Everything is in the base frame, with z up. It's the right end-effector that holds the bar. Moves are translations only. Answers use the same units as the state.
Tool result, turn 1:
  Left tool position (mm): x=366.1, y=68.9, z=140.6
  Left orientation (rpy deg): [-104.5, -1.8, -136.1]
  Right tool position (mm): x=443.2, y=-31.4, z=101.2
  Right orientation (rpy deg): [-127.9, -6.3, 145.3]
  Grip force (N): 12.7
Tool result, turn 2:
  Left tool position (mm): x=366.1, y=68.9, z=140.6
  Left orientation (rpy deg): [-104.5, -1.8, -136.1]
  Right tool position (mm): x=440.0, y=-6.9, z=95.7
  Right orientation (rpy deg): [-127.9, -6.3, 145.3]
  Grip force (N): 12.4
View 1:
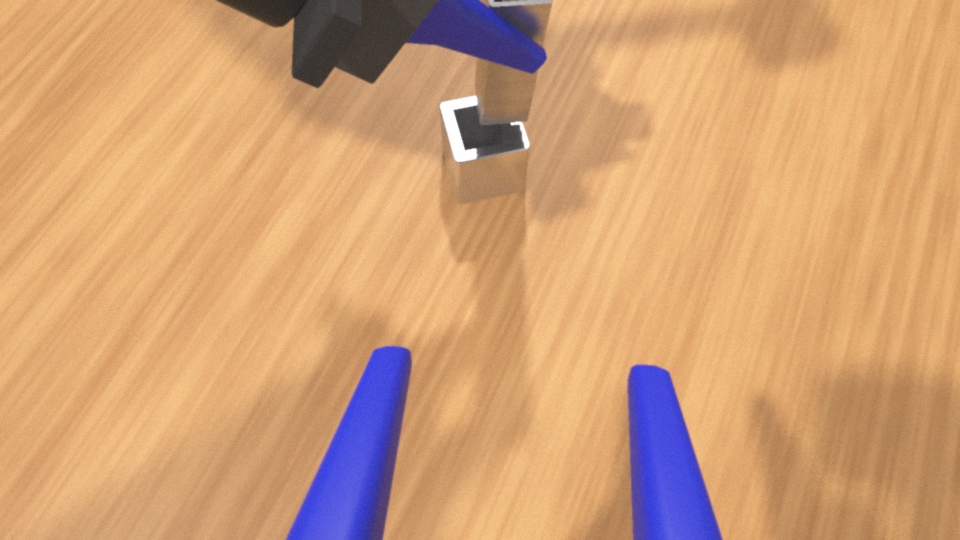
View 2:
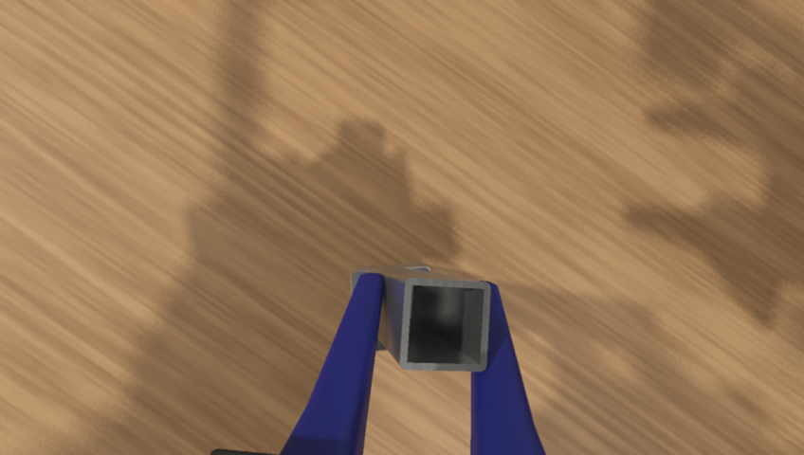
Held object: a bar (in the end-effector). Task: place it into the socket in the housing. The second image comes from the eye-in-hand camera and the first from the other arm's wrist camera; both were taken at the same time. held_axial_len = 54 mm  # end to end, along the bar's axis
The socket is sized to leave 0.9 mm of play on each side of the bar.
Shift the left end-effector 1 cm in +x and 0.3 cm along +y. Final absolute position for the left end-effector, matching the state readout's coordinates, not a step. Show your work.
Now at x=366.1, y=68.9, z=140.6
Move by x=10.0, y=3.0, z=0.0
x: 366.1 + 10.0 = 376.1
y: 68.9 + 3.0 = 71.9
z: 140.6 + 0.0 = 140.6
Answer: x=376.1, y=71.9, z=140.6
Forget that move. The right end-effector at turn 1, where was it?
x=443.2, y=-31.4, z=101.2
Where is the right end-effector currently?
x=440.0, y=-6.9, z=95.7
